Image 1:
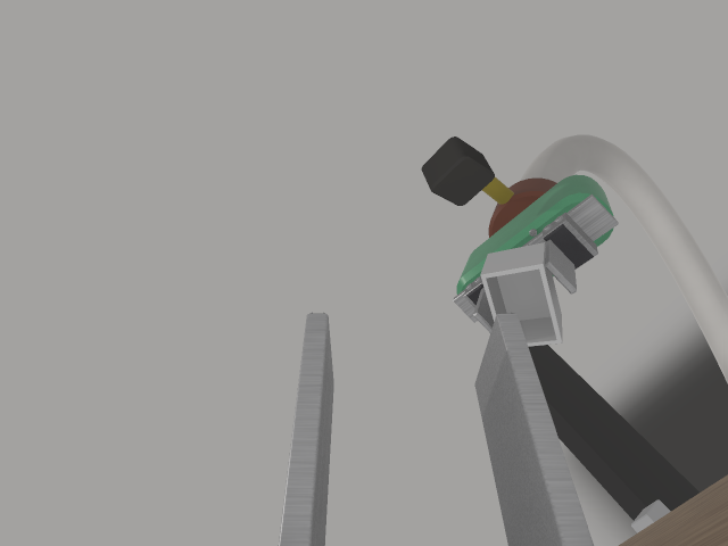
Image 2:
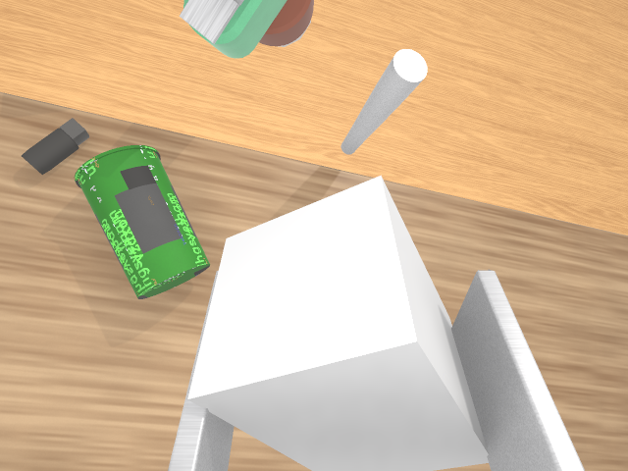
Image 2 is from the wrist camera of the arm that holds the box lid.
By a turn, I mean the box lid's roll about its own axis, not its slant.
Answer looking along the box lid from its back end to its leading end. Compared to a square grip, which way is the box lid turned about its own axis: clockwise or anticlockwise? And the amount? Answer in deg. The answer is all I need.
anticlockwise, 28 deg
